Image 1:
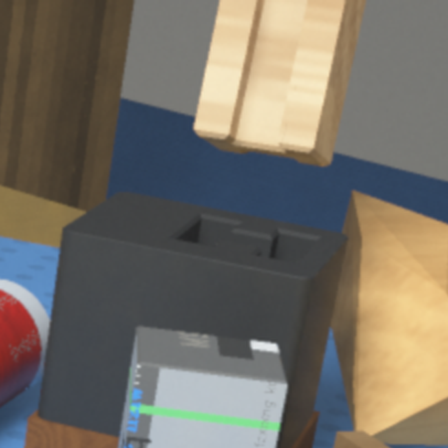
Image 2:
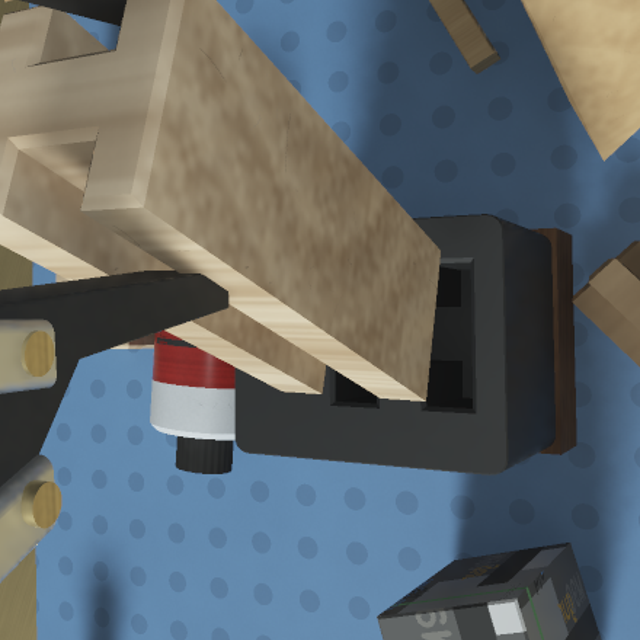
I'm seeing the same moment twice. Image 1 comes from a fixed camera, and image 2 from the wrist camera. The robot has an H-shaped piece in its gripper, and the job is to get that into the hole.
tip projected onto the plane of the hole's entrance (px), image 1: (247, 235)
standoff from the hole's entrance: 22.4 mm
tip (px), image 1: (262, 151)
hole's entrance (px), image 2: (399, 334)
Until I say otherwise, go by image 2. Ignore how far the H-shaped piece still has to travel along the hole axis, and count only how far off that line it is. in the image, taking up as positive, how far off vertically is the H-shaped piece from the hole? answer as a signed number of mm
+2.3 mm
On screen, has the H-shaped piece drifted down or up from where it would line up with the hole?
Up
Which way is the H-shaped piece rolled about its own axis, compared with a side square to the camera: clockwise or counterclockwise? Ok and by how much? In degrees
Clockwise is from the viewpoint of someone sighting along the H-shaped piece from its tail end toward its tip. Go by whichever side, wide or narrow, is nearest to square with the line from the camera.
counterclockwise, 34 degrees
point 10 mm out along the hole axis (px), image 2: (383, 334)
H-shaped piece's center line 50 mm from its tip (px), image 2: (249, 239)
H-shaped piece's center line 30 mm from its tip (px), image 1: (287, 34)
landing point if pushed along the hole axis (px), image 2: (398, 324)
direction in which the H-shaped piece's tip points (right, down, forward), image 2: [0.54, 0.34, 0.77]
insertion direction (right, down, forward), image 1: [-0.11, 0.91, 0.41]
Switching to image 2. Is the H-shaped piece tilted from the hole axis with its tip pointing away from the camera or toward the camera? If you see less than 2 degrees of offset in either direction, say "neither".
neither
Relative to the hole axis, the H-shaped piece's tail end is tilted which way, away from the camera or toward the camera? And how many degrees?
away, 1 degree
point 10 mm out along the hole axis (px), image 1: (253, 200)
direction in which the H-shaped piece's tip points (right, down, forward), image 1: [-0.19, 0.97, 0.14]
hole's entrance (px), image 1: (246, 237)
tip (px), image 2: (362, 324)
